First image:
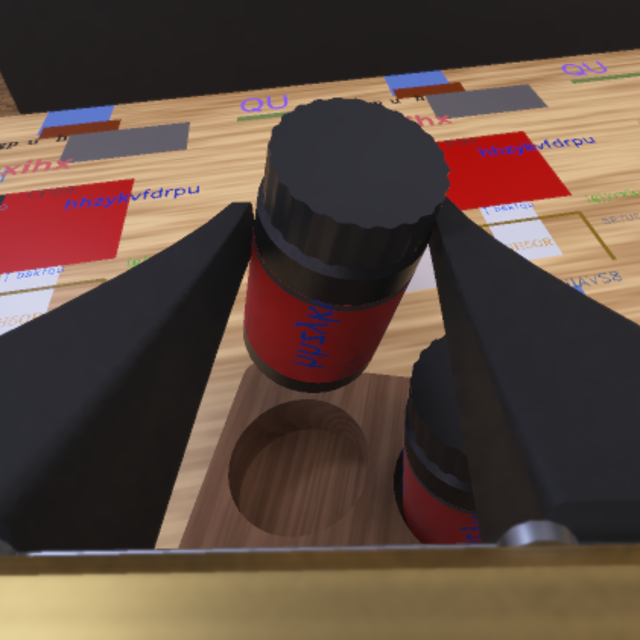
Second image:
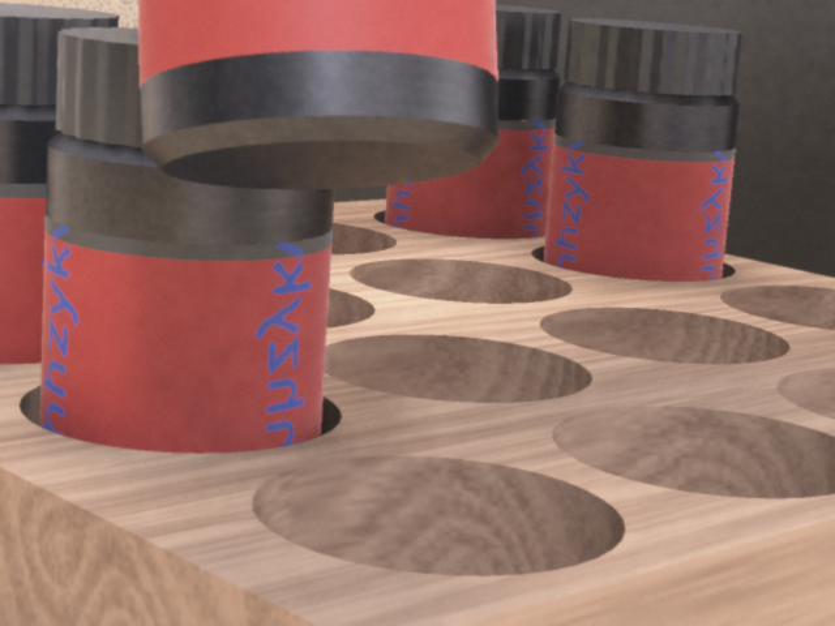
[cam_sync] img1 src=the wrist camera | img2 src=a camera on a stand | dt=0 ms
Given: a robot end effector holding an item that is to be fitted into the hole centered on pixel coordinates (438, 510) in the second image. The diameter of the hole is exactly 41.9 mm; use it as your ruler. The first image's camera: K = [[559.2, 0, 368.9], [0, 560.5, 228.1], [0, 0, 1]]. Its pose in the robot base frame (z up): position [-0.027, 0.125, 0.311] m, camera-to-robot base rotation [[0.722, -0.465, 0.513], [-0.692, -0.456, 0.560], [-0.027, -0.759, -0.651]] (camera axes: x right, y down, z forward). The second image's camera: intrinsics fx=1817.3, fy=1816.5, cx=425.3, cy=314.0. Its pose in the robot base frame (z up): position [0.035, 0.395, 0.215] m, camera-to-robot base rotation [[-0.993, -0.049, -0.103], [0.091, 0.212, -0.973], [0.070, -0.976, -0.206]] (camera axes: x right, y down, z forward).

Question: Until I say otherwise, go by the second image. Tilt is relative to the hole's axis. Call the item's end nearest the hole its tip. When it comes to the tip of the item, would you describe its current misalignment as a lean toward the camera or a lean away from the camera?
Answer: Toward
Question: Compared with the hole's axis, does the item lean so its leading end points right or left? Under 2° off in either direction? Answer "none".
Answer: Right
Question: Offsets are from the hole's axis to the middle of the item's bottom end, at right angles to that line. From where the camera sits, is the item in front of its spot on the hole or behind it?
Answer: in front
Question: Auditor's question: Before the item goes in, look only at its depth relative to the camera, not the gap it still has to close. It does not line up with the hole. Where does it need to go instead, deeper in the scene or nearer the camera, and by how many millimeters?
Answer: Deeper in the scene, 9.5 mm
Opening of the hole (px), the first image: (299,461)
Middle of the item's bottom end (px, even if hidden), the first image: (310,332)
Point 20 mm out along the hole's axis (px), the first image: (291,425)
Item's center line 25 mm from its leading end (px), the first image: (325,281)
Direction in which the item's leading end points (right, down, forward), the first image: [-0.22, 0.63, 0.74]
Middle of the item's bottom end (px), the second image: (322,167)
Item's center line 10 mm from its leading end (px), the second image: (319,70)
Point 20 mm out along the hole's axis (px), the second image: (451,336)
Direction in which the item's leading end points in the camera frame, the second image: [0.03, 1.00, -0.07]
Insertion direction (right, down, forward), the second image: [-0.07, 0.98, 0.21]
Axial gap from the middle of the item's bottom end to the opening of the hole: 39.0 mm
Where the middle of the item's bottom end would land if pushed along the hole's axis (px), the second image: (300,528)
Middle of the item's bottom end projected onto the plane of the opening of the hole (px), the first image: (321,410)
